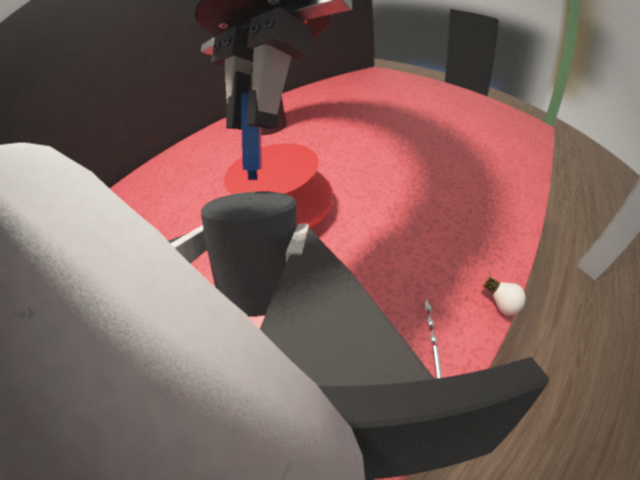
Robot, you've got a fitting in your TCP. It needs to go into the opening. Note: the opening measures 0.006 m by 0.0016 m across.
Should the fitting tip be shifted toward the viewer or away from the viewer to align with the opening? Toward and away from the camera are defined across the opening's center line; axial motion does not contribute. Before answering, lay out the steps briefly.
Tip at x=252, y=180, opening at x=247, y=198
Gap along the axis ≈ 6.8 mm
Pushed straight in, it lands at x=253, y=193
Its miss has a component of 3.7 px away from the viewer
Scale that way ≈ 0.46 px/mm
Offset = 3.7 / 0.46 = 8.0 mm
Answer: toward

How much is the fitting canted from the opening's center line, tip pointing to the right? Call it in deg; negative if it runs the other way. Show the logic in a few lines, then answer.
Tip at x=252, y=180
20 mm back along its center line: x=251, y=140
If it were straight, that would be at x=250, y=140
The difference has a component of 1.1 px to the right
At about 2.07 px/mm, that's 1.1 / 2.07 = 0.5 mm
Its back end leans asin(0.5 / 20) = 1° that way, so its tip points to the left
Answer: -1

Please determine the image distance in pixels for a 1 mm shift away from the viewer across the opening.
0.5

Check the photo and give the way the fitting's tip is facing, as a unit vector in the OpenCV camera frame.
[-0.03, 0.92, 0.40]

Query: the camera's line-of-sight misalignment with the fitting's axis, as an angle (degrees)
80°

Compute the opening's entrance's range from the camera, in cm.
12.0 cm
